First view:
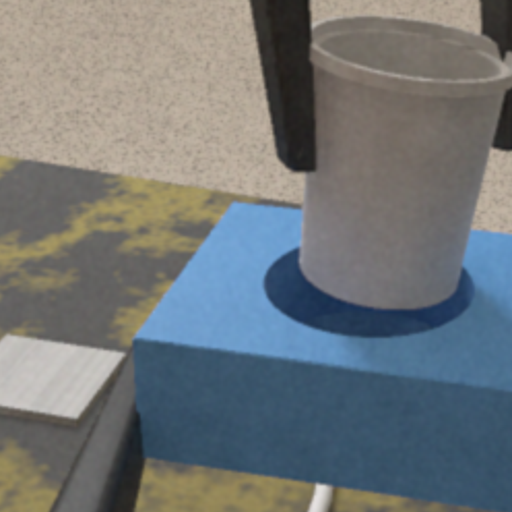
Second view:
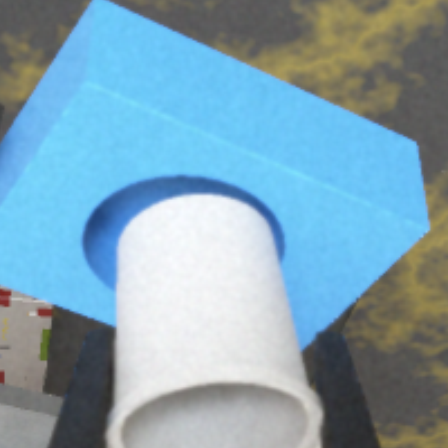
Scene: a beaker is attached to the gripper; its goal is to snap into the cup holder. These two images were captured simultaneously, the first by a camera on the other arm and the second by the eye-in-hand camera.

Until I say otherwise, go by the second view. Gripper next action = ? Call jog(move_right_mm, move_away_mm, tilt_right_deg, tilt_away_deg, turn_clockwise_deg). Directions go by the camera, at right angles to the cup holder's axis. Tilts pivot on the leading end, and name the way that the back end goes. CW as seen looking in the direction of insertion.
jog(-1.9, 1.3, -6, -1, 0)
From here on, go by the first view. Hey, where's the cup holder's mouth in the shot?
x=369, y=282
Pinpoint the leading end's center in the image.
x=378, y=269
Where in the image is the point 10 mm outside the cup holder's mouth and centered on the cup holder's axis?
x=371, y=224
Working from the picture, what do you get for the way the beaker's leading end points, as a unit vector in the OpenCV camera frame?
[-0.13, 0.91, 0.38]
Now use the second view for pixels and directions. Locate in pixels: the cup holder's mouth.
x=183, y=246
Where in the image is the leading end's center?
x=195, y=248
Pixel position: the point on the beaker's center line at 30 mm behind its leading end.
x=212, y=406
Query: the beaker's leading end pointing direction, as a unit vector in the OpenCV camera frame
[-0.07, -0.72, 0.69]
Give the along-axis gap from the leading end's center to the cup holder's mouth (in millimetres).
1.4 mm
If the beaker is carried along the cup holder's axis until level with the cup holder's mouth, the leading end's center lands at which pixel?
x=195, y=241
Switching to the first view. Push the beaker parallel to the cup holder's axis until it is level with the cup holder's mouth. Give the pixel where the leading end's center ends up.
x=378, y=277
